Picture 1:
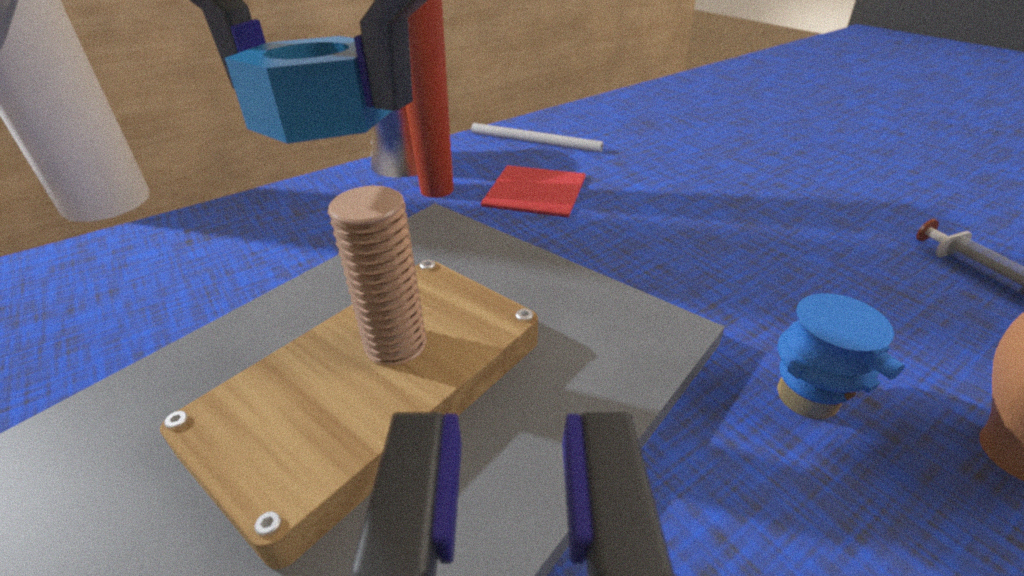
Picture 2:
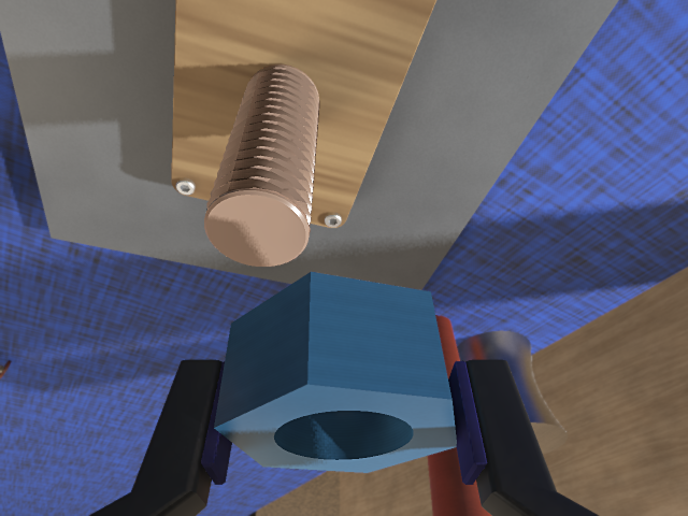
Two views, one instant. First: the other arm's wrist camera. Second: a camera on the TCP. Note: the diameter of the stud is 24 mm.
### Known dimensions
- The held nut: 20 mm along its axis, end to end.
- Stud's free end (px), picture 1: (366, 201)
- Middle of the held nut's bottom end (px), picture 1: (323, 119)
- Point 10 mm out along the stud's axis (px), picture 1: (359, 172)
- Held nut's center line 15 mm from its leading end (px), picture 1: (311, 69)
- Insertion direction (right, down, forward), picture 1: [0.02, 0.79, 0.61]
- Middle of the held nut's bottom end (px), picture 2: (341, 336)
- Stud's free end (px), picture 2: (256, 233)
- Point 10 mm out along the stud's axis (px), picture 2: (250, 267)
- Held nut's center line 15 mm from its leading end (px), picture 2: (343, 407)
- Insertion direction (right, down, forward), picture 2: [0.00, -0.72, 0.69]
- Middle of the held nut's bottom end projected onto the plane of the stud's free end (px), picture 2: (341, 264)
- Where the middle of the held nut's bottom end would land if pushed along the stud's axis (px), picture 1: (337, 178)
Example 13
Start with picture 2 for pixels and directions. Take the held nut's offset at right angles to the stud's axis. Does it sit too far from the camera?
Yes.
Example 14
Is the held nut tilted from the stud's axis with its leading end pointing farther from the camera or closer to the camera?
Closer
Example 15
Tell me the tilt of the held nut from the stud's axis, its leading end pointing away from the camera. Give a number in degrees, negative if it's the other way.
-2
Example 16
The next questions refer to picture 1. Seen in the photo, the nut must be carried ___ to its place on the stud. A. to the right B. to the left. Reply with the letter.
A
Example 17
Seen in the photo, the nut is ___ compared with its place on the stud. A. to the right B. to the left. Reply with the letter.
B
